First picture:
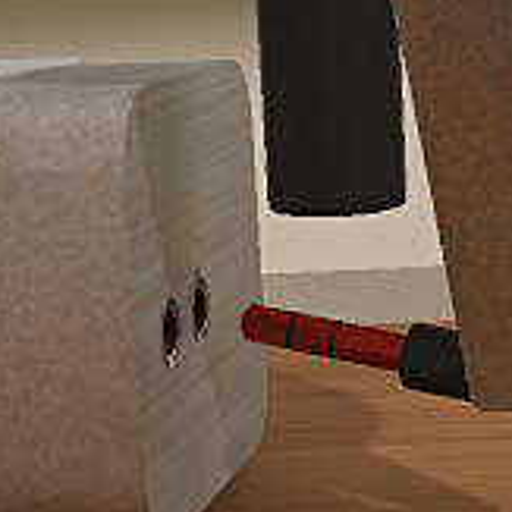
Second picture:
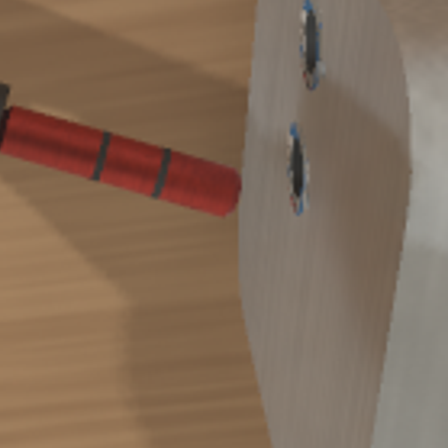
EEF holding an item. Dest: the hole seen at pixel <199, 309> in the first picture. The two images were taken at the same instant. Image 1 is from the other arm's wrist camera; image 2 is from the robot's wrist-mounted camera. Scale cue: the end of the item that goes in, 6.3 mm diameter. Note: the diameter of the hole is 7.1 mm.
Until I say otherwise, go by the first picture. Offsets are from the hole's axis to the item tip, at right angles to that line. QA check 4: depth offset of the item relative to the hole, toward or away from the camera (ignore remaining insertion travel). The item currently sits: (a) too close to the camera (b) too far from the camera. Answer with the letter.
b
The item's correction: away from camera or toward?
Toward the camera.
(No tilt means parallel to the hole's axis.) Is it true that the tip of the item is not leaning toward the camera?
Yes
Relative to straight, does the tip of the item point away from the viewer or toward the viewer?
away
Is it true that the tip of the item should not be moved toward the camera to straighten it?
No
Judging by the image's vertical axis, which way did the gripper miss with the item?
Down
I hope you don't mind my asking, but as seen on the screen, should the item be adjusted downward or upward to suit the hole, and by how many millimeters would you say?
Upward, 2 mm
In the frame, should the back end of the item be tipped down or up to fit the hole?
up
